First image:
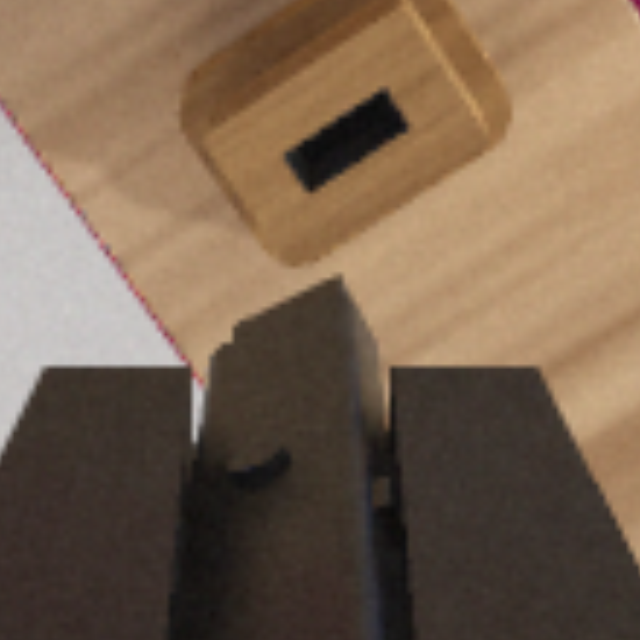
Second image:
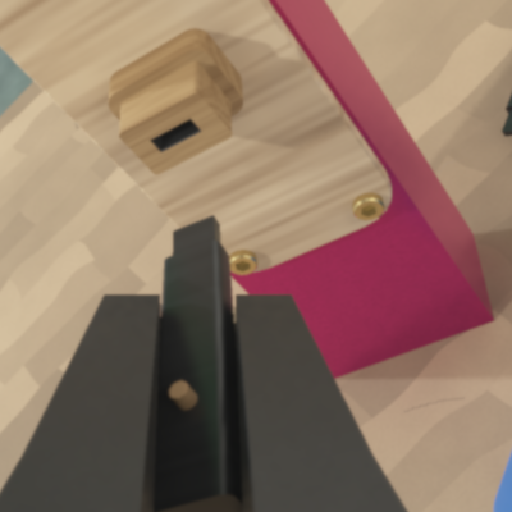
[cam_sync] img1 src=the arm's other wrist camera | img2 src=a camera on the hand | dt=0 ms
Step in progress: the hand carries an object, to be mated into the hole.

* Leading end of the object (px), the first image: [294, 311]
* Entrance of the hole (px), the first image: [346, 141]
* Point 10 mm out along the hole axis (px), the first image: [348, 181]
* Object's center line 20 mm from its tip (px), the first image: [291, 465]
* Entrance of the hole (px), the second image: [175, 135]
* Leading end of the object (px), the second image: [196, 226]
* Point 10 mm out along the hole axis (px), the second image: [175, 181]
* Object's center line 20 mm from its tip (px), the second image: [197, 336]
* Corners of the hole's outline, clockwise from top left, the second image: [151, 140], [190, 119], [199, 131], [161, 151]
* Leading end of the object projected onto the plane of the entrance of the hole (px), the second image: [195, 115]
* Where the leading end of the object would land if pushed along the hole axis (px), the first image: [297, 203]
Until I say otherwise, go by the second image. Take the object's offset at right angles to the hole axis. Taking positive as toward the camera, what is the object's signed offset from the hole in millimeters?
+4 mm
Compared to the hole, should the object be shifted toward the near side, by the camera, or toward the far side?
Toward the far side, 4 mm.
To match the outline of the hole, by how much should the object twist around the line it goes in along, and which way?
Anticlockwise, 6°.
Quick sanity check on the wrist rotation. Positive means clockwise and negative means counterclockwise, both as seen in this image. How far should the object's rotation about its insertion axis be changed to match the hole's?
-6°
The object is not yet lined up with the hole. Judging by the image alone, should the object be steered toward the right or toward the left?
Toward the left
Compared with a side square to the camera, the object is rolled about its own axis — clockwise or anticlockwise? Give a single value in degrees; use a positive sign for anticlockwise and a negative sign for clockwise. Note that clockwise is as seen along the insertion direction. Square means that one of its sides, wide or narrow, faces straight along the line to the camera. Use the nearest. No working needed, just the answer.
27
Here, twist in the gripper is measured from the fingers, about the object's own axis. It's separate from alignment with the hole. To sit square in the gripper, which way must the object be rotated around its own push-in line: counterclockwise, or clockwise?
It must be rotated clockwise, by 27 degrees.
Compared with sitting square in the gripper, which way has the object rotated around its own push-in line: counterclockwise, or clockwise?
It has rotated counterclockwise, by 27 degrees.
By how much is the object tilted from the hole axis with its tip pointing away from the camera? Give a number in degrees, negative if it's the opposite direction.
4
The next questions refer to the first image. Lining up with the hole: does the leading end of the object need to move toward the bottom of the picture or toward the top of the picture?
Up
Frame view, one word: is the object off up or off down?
down
